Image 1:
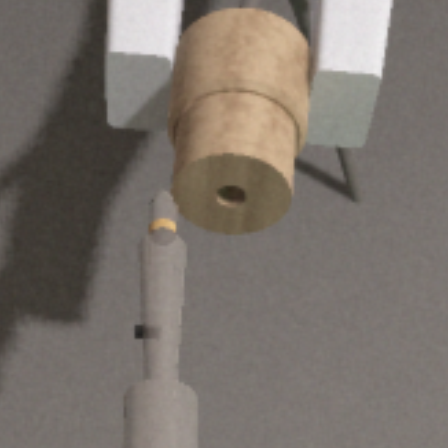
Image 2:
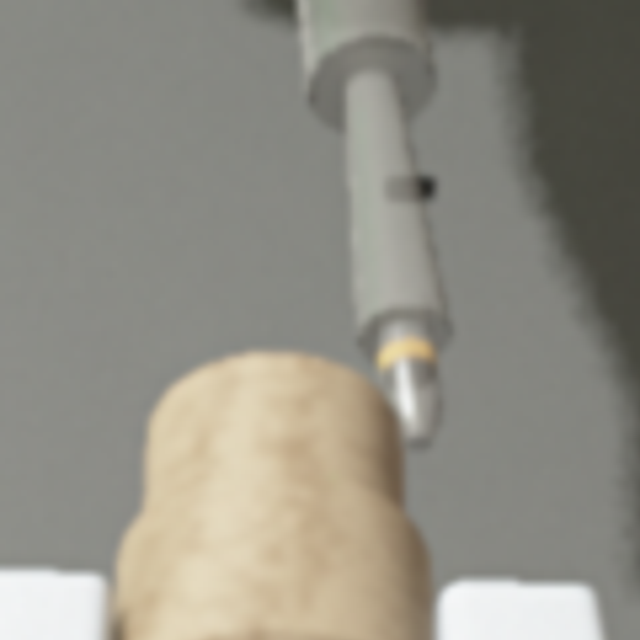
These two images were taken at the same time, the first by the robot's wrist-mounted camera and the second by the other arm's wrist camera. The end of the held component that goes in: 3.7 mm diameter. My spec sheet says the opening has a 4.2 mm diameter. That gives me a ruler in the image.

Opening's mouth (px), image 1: (231, 195)
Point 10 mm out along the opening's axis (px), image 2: (276, 334)
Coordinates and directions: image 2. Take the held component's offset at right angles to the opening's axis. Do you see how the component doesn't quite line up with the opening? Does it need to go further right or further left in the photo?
It needs to go further left.
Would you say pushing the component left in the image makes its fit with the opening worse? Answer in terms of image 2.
No
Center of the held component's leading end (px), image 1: (163, 194)
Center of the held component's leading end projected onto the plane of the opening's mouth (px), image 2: (418, 449)
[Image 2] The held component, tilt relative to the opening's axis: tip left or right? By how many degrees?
4 degrees right
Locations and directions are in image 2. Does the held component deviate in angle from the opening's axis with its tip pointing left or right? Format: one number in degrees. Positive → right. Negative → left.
4
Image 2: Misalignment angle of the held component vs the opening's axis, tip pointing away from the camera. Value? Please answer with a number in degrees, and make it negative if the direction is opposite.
3
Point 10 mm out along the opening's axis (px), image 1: (225, 256)
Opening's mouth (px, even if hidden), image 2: (275, 444)
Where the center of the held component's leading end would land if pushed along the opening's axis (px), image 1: (163, 190)
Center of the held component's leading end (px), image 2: (418, 443)
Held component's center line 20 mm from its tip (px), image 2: (389, 220)
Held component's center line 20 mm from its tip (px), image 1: (161, 314)
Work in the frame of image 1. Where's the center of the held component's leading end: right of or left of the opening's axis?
Left
